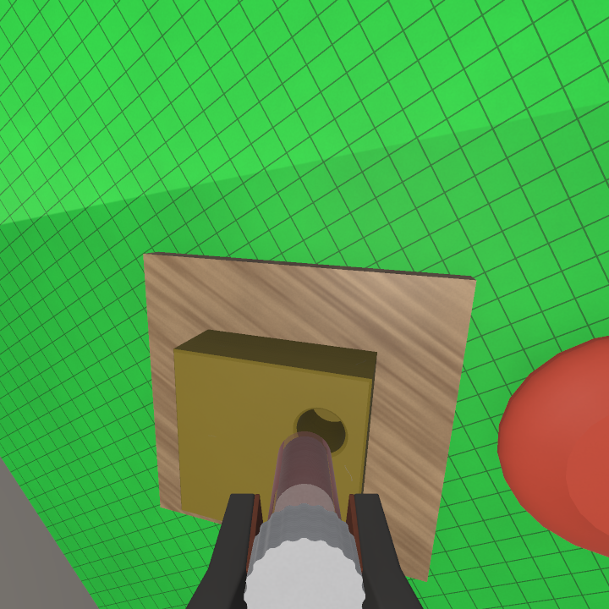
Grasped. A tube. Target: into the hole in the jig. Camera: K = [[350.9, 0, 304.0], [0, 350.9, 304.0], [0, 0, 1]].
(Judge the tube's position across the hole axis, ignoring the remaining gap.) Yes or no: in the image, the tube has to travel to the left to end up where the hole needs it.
No
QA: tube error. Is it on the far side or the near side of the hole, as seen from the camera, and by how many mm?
Far side, 1.4 mm
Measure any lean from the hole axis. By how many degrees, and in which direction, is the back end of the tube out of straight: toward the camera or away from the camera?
15°, toward the camera
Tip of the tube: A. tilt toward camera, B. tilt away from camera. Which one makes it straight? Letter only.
A
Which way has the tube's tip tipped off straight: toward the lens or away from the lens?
Away from the lens, by 15°.
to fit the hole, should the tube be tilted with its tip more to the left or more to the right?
right
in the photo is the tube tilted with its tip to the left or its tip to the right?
left
